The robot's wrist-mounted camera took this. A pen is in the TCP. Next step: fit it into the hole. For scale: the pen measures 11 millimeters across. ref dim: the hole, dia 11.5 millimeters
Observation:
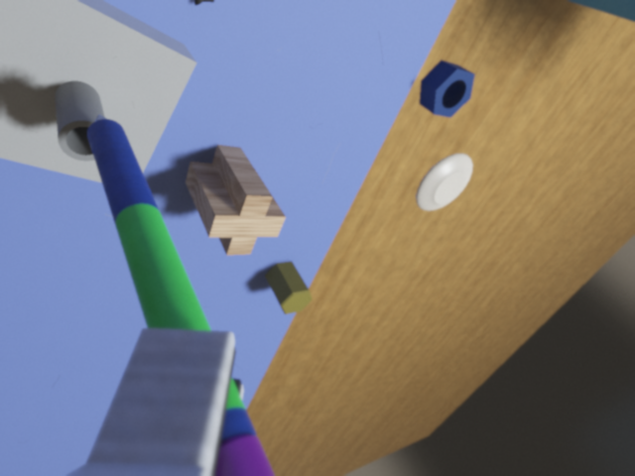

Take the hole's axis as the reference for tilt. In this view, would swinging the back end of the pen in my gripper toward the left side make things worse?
No

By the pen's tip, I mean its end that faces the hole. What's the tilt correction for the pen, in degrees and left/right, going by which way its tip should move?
4° right

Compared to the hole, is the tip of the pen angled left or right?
Left.

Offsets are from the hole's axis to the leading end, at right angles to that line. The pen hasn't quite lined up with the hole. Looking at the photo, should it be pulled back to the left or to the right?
It should be pulled back to the left.

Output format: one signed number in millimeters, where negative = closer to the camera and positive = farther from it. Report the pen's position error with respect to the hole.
-11

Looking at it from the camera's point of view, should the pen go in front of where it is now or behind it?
behind
